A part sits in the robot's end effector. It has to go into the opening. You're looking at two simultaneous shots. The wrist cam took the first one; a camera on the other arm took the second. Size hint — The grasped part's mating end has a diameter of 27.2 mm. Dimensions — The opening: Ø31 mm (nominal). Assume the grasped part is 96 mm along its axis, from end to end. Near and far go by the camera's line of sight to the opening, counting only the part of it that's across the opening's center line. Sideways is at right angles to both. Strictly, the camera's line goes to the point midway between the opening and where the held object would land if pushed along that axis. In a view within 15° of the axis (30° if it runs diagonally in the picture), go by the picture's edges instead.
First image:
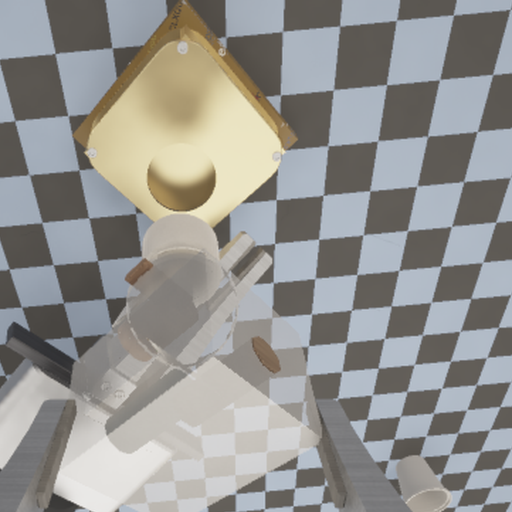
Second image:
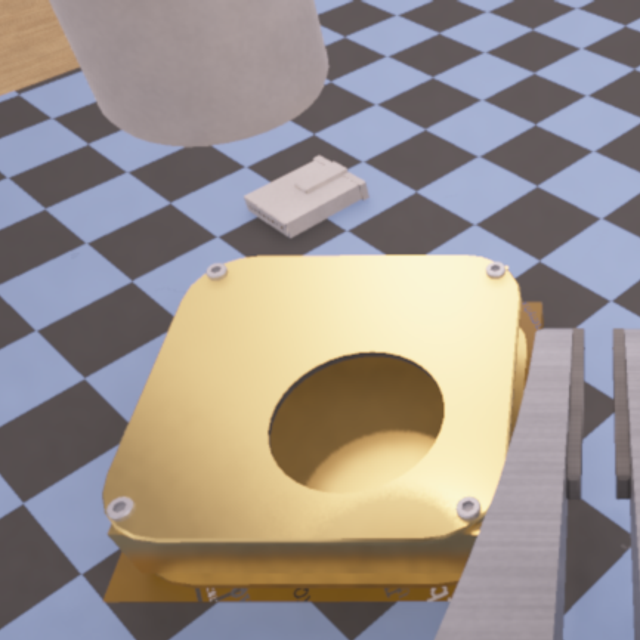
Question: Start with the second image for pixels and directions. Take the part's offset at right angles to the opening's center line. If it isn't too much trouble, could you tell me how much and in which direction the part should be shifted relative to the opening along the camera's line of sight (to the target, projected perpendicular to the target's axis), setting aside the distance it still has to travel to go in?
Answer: 5.2 mm toward the camera

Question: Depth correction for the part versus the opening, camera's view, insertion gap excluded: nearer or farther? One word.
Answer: nearer

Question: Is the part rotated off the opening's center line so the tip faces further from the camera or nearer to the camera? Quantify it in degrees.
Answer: 1° nearer

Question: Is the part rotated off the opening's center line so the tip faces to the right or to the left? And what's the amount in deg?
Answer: 2° left

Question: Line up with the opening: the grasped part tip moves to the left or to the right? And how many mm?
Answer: 1.5 mm right

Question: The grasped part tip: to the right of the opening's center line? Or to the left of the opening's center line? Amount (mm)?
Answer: 1.5 mm left

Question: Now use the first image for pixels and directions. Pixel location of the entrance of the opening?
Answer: (181, 179)

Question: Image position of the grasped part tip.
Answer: (180, 246)

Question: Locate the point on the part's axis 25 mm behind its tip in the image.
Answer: (181, 287)

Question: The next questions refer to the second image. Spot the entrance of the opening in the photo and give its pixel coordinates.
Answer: (357, 417)

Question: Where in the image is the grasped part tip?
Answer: (219, 85)

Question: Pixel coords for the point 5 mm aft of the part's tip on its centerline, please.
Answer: (206, 48)

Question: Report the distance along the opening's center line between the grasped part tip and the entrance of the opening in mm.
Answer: 64.5 mm

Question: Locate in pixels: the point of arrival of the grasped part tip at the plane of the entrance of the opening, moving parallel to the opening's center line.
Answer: (341, 400)

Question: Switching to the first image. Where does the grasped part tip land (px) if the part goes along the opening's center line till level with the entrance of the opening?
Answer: (182, 167)

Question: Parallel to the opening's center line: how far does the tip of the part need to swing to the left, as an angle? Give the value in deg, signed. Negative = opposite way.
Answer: -2

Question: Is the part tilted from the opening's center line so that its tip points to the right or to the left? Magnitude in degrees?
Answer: 2° left

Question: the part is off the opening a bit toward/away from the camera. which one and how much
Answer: toward, 5.4 mm

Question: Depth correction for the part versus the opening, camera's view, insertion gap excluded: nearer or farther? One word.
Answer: farther

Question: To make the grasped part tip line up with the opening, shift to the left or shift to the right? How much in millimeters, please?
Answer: 0.1 mm left
